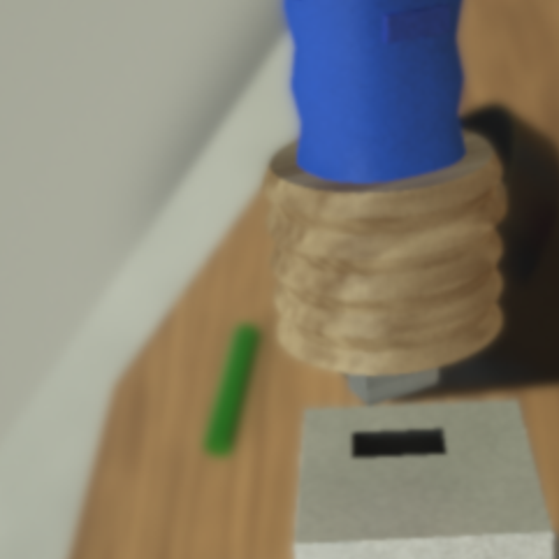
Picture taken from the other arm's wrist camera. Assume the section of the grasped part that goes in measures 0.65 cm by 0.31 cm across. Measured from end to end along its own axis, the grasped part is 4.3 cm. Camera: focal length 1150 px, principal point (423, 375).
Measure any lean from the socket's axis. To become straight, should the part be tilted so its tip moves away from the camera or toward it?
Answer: It should be tilted so its tip moves toward the camera.
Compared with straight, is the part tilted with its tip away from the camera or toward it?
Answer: It's tilted with its tip away from the camera.
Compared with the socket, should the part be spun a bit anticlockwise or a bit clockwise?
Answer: clockwise
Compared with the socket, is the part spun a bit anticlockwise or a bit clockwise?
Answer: anticlockwise
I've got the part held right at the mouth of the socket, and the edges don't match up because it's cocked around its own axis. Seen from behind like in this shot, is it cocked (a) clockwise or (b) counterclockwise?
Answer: b
